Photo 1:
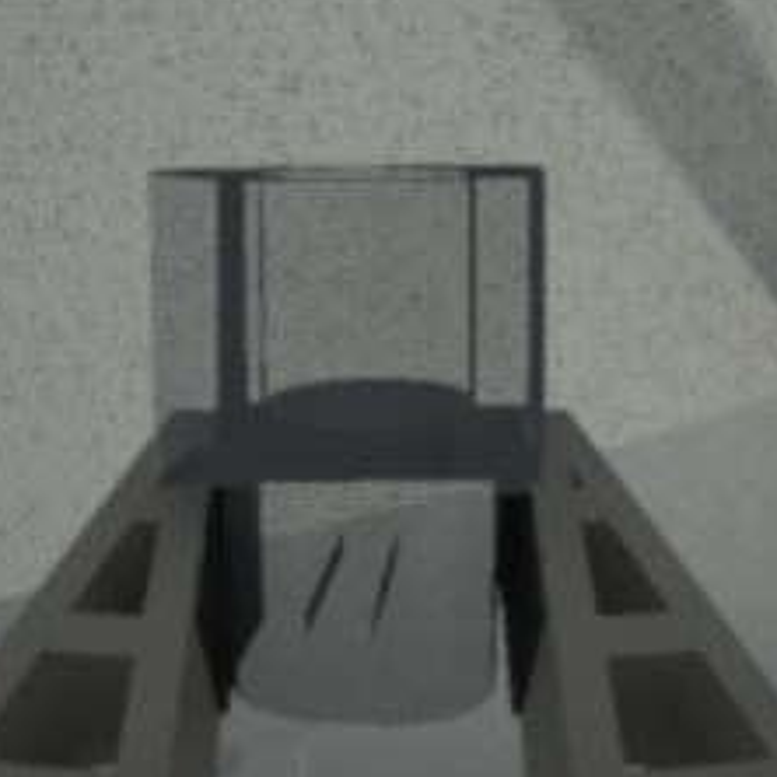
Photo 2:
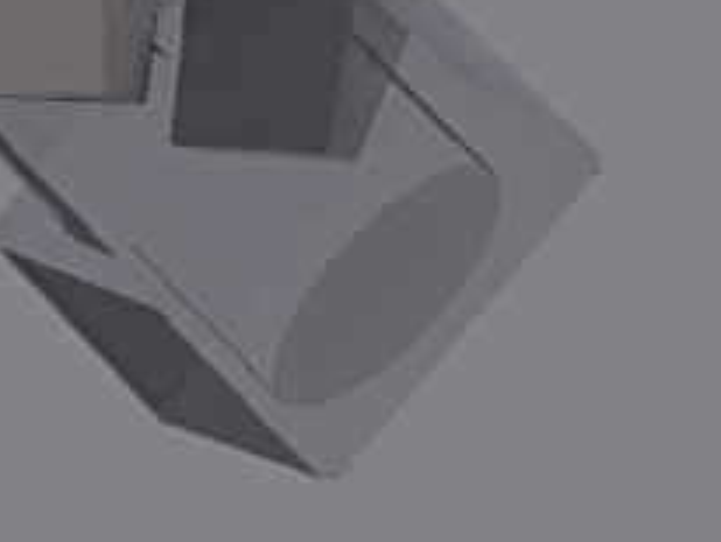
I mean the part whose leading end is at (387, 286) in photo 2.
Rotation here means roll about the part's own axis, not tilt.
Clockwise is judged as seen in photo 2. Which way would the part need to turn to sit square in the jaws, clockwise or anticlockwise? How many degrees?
anticlockwise, 6°
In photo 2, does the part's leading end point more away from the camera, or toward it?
toward
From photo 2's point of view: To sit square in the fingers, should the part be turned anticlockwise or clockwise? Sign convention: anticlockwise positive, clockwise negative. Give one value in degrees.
6
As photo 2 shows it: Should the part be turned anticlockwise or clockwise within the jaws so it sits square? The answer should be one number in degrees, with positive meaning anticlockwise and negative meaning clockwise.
6
